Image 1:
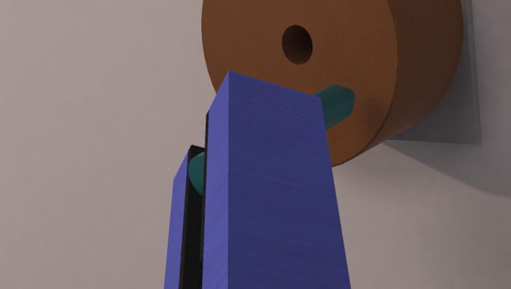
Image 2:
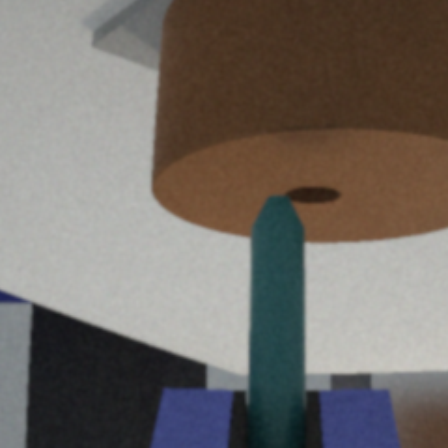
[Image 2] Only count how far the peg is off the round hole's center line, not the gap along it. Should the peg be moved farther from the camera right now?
Yes

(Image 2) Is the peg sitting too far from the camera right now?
No

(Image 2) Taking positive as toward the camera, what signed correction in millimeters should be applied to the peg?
-26.6 mm

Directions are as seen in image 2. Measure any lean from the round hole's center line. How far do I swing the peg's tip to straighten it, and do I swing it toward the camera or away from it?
5°, toward the camera

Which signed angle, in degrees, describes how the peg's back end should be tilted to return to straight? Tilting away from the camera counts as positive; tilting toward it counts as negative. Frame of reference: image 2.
+5°

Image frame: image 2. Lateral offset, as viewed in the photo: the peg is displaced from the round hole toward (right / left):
Left

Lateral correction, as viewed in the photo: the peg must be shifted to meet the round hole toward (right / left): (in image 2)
Right

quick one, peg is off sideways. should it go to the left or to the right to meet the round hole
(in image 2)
to the right
